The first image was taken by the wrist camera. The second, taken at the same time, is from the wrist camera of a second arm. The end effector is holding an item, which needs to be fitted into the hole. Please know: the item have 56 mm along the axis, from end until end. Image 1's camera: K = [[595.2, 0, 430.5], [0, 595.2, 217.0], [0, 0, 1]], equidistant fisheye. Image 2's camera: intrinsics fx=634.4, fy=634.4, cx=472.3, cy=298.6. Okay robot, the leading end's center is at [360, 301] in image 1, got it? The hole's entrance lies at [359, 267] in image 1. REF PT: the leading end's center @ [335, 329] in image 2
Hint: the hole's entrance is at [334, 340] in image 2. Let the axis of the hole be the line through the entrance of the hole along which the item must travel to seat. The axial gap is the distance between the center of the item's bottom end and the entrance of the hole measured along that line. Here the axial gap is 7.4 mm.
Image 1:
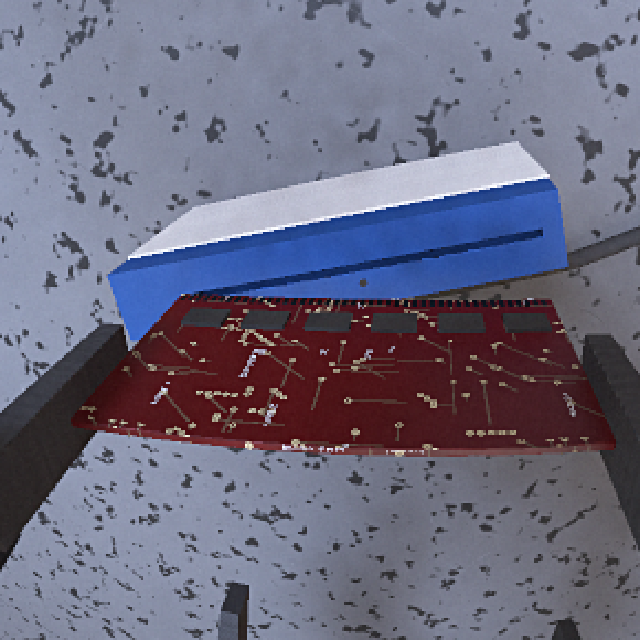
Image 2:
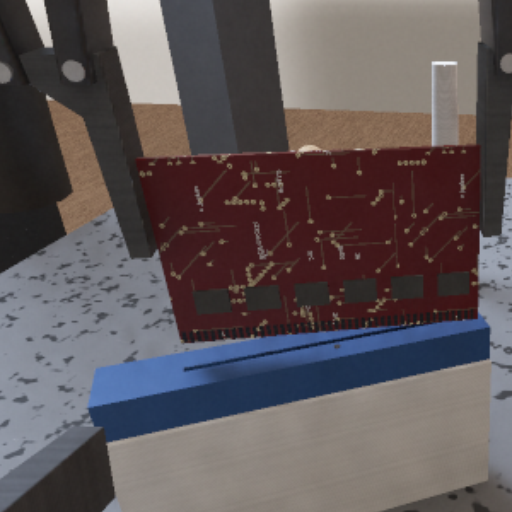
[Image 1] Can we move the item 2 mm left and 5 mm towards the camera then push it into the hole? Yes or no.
No. Twist the item 12° counterclockwise, as seen from its rear end. Then make that move, and push it straight in.
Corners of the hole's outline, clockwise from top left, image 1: [199, 292], [534, 230], [535, 238], [201, 299]
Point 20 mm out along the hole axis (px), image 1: [349, 301]
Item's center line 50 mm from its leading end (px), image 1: [329, 428]
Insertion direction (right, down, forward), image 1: [-0.01, -0.28, 0.96]
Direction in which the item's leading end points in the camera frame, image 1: [-0.01, -0.28, 0.96]
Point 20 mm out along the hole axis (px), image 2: [328, 285]
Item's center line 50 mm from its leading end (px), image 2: [317, 172]
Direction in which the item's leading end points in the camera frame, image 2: [-0.01, 0.88, 0.48]
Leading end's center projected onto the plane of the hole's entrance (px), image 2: [337, 350]
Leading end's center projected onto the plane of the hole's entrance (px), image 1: [363, 289]
